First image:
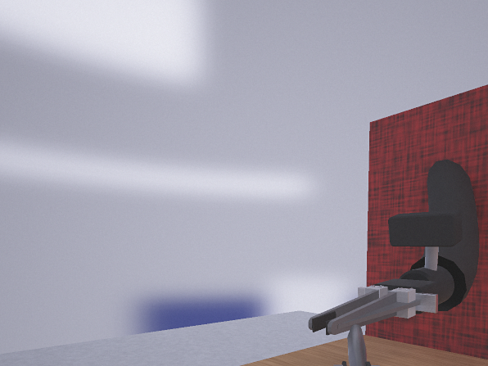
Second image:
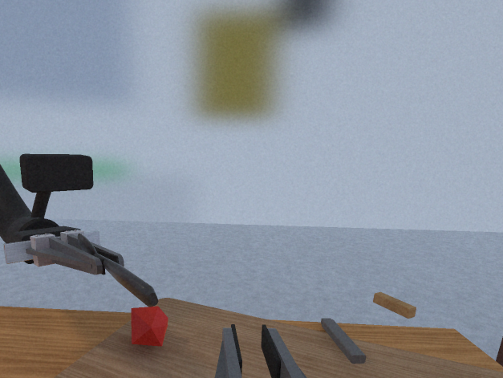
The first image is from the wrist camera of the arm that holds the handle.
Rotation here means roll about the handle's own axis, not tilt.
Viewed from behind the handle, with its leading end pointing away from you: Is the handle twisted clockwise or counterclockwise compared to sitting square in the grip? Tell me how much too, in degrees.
20° clockwise
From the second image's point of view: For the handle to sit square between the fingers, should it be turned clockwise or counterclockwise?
clockwise
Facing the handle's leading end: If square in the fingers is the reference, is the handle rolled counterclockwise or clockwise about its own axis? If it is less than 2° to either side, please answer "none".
counterclockwise
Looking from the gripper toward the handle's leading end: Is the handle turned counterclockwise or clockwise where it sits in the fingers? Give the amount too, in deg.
20° clockwise
